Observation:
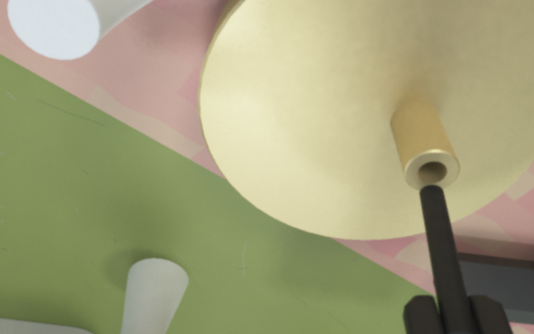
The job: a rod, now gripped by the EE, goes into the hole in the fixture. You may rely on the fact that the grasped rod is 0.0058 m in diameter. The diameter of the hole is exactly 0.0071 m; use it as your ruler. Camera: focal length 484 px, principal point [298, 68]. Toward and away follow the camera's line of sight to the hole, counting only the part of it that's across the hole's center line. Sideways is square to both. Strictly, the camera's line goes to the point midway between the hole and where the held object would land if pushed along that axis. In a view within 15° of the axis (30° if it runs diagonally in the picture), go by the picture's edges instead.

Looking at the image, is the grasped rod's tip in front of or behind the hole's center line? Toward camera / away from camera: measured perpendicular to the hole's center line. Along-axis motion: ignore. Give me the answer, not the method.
behind

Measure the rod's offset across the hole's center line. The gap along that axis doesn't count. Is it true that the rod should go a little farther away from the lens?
No

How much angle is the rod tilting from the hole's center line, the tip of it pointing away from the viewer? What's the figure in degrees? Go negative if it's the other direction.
0

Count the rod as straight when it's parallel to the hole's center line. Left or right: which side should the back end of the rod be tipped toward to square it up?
Right

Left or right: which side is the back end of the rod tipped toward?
Left

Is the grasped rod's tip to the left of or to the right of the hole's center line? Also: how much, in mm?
left, 1.7 mm

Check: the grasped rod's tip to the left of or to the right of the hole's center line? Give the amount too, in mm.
left, 1.7 mm
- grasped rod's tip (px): [431, 193]
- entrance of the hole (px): [432, 172]
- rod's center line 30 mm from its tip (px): [454, 312]
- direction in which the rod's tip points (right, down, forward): [0.08, -0.53, 0.84]
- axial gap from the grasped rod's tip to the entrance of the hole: 2.5 mm
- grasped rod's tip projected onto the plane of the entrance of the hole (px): [429, 186]
